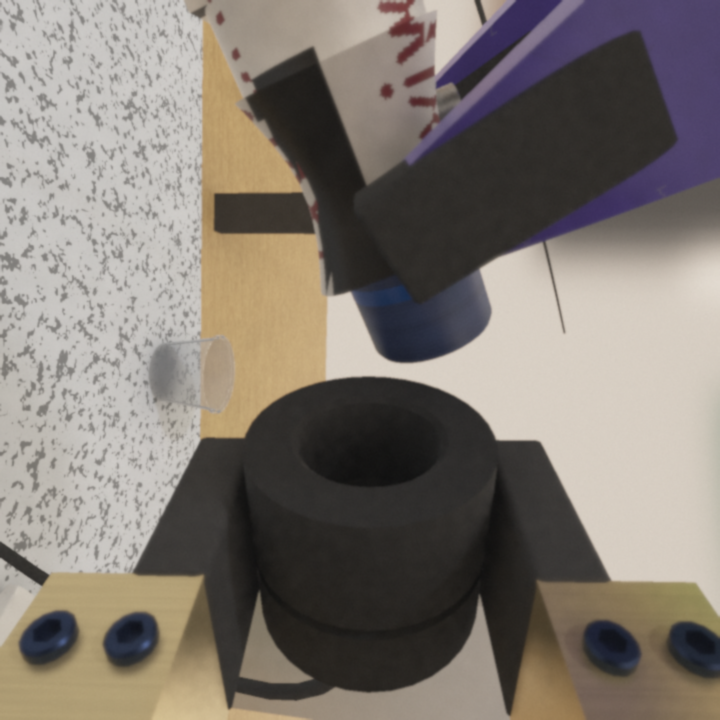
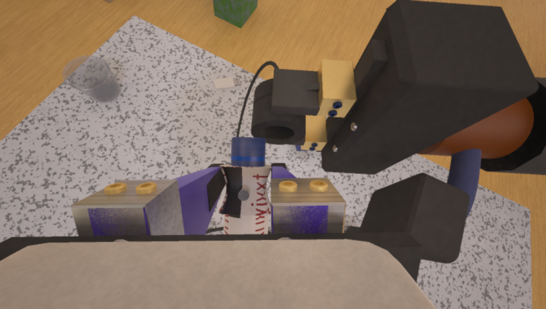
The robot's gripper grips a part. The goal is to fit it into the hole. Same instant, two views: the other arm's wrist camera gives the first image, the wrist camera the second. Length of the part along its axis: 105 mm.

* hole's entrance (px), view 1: (369, 435)
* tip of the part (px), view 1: (433, 330)
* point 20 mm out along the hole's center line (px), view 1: (370, 302)
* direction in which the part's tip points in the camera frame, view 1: [0.37, 0.83, 0.41]
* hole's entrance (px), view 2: (278, 134)
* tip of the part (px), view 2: (248, 138)
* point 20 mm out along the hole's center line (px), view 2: (276, 163)
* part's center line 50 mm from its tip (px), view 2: (246, 222)
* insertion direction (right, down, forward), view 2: [0.05, -0.94, 0.34]
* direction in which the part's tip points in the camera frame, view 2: [0.03, -1.00, -0.02]
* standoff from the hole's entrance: 9 mm
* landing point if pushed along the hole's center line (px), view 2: (250, 124)
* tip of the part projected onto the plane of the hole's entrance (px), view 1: (430, 377)
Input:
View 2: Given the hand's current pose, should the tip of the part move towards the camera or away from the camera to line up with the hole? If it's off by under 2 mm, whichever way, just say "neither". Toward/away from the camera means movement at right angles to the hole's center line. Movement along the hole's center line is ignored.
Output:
away
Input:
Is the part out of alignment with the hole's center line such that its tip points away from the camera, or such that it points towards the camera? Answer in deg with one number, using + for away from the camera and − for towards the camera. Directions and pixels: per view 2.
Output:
-21
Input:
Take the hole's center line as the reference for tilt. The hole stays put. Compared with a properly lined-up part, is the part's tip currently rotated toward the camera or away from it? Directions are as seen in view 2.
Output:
The tip is rotated 21° toward the camera.
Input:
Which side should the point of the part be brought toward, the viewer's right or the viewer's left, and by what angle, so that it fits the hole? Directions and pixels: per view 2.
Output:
The viewer's right, 2°
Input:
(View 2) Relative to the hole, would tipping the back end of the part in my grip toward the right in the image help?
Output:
No
